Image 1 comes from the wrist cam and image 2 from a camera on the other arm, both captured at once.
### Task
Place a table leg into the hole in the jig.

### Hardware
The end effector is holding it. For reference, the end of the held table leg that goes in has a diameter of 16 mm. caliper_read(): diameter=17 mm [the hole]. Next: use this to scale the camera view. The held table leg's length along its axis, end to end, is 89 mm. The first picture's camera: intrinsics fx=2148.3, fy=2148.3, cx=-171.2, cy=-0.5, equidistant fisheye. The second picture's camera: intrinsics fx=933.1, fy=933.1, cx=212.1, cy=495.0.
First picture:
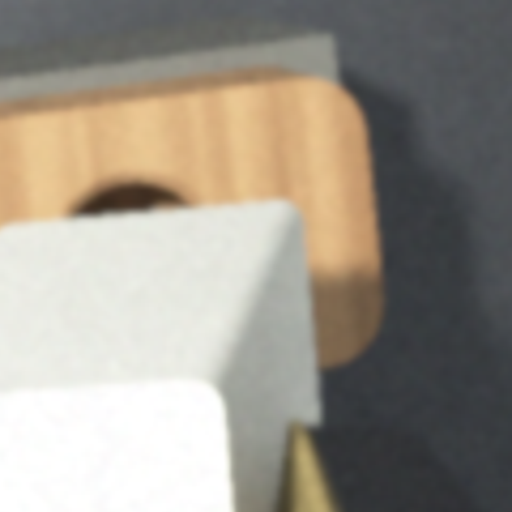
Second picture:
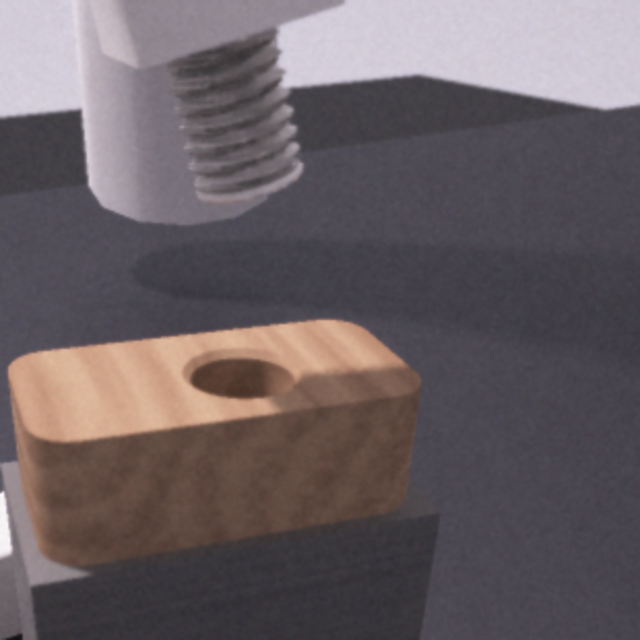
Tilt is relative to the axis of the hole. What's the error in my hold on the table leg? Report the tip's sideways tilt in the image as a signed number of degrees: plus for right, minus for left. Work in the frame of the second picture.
14°
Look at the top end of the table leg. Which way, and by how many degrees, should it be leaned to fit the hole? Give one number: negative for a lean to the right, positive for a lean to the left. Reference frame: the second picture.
-14°
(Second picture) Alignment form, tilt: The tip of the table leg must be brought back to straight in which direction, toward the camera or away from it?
The tip must be brought back 2° toward the camera.
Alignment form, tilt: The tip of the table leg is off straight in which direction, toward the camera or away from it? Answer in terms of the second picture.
The tip is off straight by 2° away from the camera.
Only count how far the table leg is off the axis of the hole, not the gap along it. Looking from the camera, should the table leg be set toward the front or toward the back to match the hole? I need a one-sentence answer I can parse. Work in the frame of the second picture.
It should be set toward the back.
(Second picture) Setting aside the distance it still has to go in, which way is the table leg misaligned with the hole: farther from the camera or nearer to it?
Nearer
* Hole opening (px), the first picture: (137, 260)
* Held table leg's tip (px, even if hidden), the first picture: (180, 328)
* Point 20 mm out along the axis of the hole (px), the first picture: (165, 291)
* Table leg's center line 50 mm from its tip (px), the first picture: (117, 441)
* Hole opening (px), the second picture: (242, 372)
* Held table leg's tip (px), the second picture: (250, 184)
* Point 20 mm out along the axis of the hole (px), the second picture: (246, 249)
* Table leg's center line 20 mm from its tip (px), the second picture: (216, 33)
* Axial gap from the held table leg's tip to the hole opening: 30 mm
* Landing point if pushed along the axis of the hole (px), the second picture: (244, 377)
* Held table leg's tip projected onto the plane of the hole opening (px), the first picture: (136, 277)
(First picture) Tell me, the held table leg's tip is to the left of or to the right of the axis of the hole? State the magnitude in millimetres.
0 mm
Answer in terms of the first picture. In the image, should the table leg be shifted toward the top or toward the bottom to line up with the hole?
Toward the top
